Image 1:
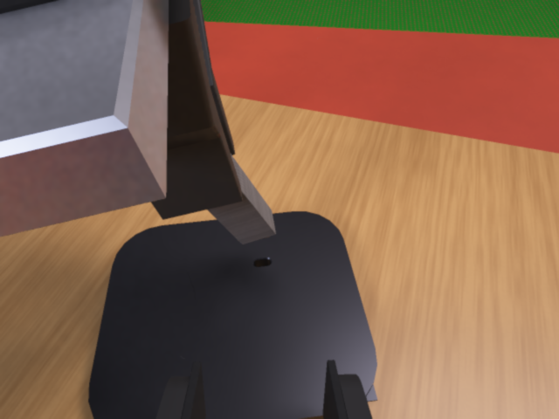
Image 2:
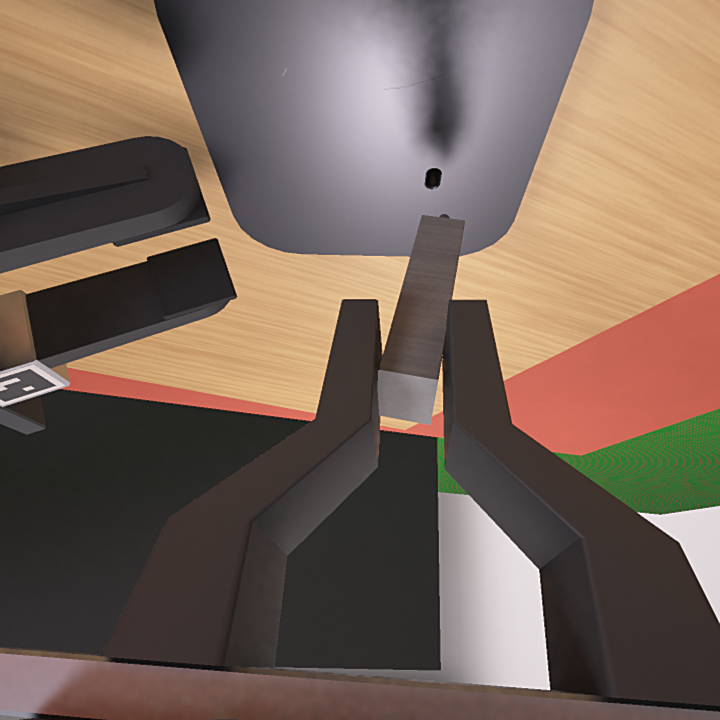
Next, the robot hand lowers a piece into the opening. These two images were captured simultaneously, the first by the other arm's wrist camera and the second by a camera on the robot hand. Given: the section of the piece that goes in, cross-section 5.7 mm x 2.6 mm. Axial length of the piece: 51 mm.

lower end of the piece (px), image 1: (264,235)
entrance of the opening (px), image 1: (262,262)
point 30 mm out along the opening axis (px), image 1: (256,204)
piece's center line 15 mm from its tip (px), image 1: (246,215)
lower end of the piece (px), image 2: (443,224)
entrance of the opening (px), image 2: (433,178)
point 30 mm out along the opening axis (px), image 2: (434,288)
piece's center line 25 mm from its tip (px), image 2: (428,294)
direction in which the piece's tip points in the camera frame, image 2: [0.23, -0.71, 0.67]
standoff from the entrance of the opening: 12.1 mm
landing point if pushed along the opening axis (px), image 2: (442,183)
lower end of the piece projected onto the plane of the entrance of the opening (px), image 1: (266,256)
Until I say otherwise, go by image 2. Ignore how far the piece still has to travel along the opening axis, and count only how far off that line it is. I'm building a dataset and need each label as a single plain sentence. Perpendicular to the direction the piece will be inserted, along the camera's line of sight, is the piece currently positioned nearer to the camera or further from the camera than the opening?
It is positioned further from the camera.
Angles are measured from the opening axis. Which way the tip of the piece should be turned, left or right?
It should be turned to the left.
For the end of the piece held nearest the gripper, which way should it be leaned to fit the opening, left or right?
right
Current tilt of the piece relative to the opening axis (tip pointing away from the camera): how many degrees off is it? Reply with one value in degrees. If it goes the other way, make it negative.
20
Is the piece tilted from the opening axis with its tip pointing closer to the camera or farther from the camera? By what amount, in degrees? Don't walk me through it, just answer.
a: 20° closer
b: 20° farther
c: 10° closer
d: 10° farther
b
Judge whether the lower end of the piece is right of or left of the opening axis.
right
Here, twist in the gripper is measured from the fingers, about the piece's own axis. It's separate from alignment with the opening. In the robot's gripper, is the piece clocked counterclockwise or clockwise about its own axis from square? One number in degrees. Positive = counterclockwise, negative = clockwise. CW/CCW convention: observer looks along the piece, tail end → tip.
-4
